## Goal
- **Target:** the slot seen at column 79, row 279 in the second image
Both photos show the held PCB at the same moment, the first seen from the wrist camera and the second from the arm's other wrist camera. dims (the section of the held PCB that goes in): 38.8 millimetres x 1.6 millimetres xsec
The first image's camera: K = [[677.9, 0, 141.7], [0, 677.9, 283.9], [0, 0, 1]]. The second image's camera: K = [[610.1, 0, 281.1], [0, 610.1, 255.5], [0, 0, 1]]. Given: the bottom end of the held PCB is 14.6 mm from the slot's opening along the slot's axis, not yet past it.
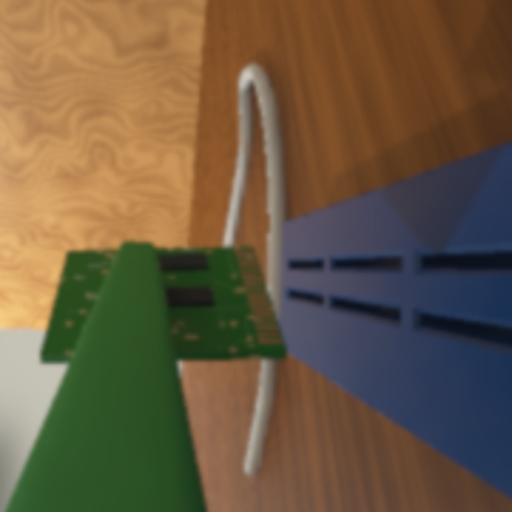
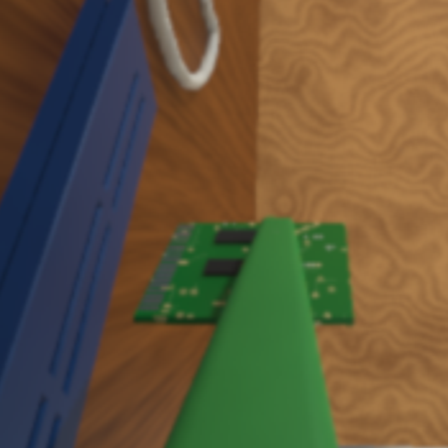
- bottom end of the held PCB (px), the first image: (268, 294)
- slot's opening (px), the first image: (358, 307)
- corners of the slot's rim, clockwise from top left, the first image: (329, 296), (399, 309), (399, 322), (329, 306)
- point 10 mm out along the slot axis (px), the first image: (299, 306)
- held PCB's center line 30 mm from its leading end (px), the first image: (99, 298)
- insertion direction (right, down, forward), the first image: [1.00, 0.02, -0.02]
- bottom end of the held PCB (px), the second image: (159, 266)
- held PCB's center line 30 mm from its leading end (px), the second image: (308, 267)
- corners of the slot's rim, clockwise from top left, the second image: (99, 201), (101, 207), (54, 374), (51, 369)
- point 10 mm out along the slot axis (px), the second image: (130, 281)
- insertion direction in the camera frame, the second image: [-1.00, -0.02, 0.03]
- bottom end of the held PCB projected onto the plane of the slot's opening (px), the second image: (87, 265)
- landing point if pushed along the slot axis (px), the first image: (350, 296)

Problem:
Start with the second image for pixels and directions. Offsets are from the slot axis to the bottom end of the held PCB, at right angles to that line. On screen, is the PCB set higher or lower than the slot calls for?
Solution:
higher

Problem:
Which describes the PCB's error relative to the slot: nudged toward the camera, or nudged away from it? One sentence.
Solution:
It's nudged away from the camera.

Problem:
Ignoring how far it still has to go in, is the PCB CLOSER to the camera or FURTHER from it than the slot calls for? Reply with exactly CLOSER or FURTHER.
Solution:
FURTHER

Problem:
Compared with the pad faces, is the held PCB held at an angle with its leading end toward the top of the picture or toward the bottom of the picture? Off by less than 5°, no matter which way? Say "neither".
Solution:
neither

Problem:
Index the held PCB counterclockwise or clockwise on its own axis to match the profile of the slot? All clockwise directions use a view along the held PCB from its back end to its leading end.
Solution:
counterclockwise

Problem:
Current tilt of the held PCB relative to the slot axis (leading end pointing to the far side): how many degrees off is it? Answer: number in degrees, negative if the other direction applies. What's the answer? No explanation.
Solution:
+2

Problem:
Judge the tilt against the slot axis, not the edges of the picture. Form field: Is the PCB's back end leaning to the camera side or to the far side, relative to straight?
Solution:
The back end leans 2° to the camera side.

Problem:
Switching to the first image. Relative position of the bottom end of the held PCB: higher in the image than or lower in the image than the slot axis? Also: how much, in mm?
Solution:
higher, 1.9 mm
